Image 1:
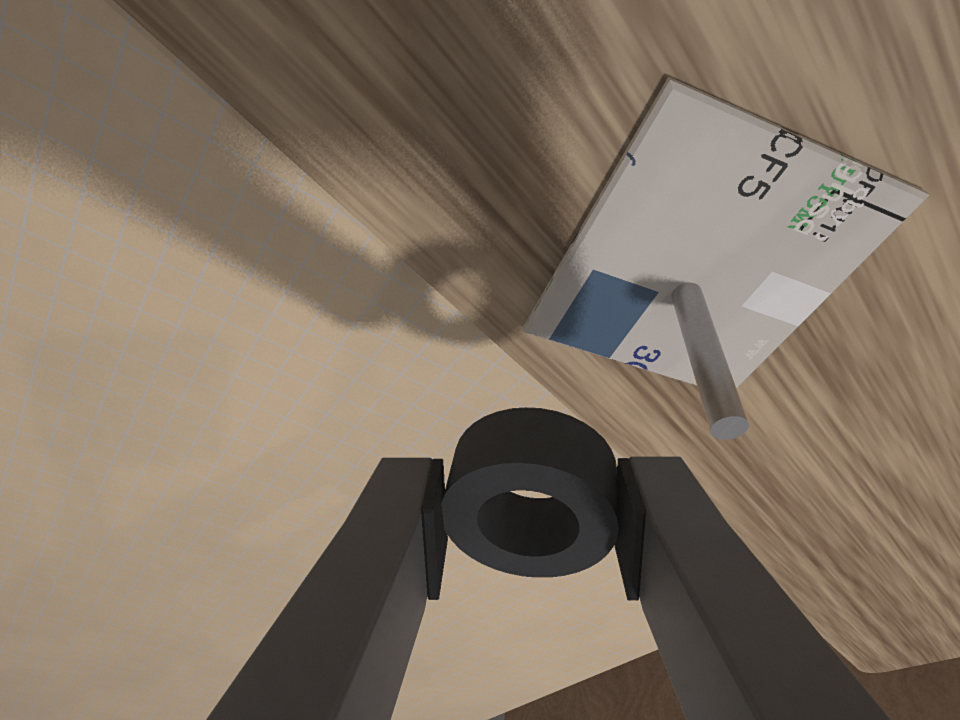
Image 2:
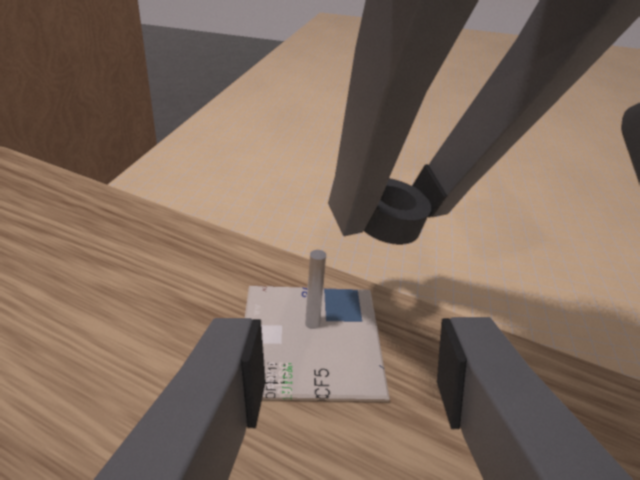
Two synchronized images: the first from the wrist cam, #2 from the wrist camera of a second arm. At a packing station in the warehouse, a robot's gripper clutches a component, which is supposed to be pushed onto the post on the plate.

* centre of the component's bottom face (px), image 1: (534, 466)
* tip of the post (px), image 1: (729, 428)
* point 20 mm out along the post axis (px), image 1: (761, 527)
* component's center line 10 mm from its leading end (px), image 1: (529, 509)
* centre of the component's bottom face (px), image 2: (386, 222)
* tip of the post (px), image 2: (318, 254)
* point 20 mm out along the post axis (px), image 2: (321, 211)
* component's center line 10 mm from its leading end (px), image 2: (394, 203)
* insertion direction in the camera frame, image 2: [-0.07, 0.82, 0.57]
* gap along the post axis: 4.0 mm
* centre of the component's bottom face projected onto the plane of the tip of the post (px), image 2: (385, 230)
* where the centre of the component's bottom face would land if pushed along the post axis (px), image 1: (533, 449)

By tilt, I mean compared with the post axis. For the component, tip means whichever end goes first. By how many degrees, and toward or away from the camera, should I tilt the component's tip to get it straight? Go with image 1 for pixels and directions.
8.7 degrees, toward the camera.

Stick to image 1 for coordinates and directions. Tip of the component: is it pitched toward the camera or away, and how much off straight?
Away, 8.7°

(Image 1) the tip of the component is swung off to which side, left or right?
right

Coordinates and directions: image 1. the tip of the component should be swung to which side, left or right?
left

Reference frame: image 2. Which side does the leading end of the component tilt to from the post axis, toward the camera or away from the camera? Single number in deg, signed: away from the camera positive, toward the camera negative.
2.6

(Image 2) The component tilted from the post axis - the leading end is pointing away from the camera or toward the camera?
away
